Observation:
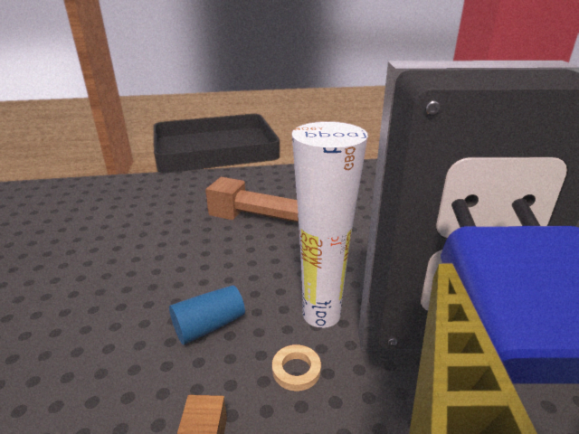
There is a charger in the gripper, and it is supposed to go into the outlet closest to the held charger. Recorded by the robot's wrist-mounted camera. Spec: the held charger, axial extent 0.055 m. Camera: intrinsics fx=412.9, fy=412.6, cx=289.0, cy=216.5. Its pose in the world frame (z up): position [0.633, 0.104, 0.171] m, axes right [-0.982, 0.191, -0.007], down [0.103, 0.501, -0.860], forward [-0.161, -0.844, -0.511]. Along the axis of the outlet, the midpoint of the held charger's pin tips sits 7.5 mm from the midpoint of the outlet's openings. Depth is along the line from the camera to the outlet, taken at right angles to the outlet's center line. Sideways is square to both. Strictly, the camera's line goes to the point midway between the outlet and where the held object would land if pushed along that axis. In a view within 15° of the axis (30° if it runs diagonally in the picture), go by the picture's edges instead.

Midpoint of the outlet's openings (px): [499, 200]
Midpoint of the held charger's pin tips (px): [488, 202]
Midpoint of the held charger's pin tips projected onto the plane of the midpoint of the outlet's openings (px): [479, 191]
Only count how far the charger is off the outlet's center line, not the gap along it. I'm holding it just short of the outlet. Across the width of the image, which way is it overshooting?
To the left.
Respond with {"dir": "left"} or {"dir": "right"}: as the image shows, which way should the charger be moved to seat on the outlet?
{"dir": "right"}
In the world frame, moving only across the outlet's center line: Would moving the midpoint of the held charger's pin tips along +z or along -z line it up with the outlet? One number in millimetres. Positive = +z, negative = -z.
-3
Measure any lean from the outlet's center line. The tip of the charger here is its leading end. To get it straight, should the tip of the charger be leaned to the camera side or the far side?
Lean it 11° to the far side.
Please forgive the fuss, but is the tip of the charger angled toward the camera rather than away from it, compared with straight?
Yes
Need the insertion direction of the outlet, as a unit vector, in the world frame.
[-0.20, -0.98, 0.00]
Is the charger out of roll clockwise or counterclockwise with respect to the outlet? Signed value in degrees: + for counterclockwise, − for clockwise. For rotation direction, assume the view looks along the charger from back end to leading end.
0
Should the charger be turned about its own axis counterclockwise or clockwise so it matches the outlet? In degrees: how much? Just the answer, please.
0°
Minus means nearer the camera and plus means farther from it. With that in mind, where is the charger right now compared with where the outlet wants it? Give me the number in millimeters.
-8 mm
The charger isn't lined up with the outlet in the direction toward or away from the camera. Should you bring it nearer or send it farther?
Farther
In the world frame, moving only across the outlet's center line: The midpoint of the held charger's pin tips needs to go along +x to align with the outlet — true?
No
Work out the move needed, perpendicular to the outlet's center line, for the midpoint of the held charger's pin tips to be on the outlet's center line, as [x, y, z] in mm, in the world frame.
[-7.4, 1.5, -3.5]
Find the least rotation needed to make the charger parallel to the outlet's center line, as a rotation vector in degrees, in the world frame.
[15, -3, 0]
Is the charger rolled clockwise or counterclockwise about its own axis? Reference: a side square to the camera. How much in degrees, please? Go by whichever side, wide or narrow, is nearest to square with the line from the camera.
34° clockwise
